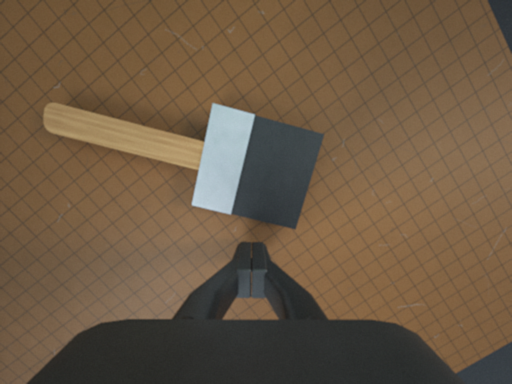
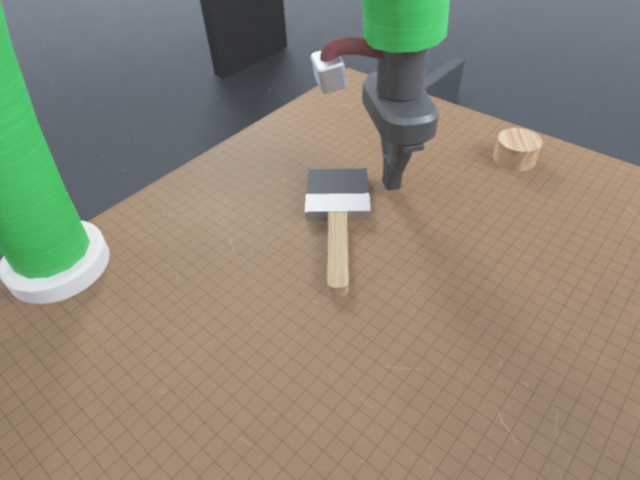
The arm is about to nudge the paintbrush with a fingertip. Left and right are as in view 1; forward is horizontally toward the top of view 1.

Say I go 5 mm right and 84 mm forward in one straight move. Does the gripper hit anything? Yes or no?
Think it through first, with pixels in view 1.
Path of the gripper's tip: (251, 252) to (259, 129)
Height above the table: 9 mm to 9 mm
After 16 mm, a finger hits the paintbrush at (265, 221).
Answer: Yes
